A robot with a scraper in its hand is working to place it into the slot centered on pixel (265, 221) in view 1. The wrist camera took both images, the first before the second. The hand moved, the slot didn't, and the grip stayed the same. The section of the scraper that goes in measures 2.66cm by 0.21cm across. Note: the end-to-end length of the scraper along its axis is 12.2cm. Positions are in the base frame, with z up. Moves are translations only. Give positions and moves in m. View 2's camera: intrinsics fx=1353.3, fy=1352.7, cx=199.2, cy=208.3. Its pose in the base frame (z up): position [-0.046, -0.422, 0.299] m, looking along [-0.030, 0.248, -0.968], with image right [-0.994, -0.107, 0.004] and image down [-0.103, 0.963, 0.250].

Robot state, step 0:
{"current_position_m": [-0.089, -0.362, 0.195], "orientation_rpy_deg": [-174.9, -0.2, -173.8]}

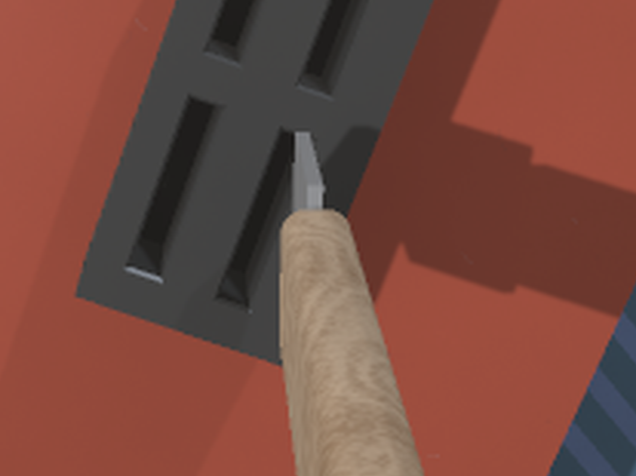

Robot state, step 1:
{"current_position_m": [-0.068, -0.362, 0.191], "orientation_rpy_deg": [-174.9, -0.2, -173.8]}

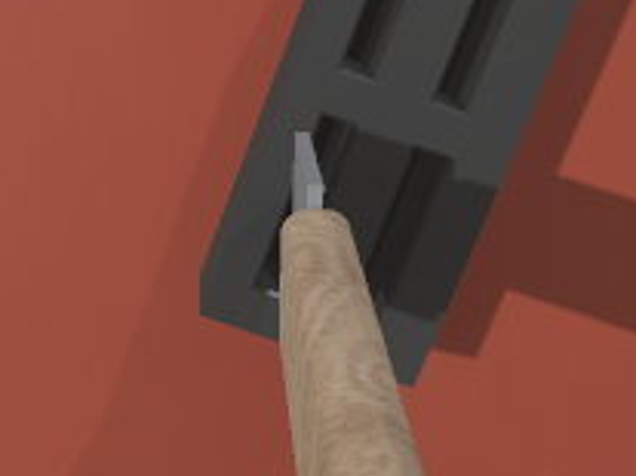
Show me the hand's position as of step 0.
[-0.089, -0.362, 0.195]

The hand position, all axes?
[-0.068, -0.362, 0.191]
